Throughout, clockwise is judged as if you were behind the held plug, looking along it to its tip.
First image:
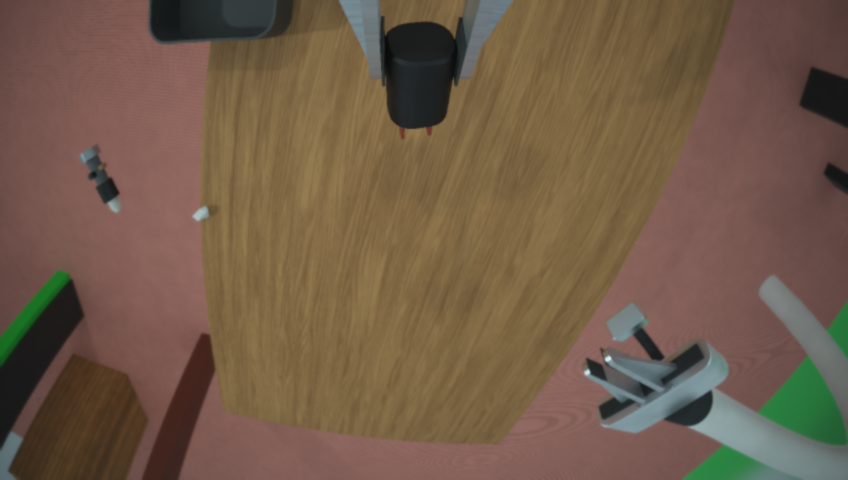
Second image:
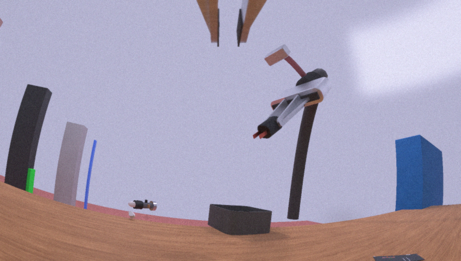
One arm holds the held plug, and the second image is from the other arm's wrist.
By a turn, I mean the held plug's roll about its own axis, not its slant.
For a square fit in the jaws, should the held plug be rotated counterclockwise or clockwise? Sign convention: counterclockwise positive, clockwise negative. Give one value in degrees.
-9.3
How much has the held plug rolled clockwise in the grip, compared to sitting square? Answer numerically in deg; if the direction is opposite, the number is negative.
-9.3
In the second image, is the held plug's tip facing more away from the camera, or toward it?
Toward
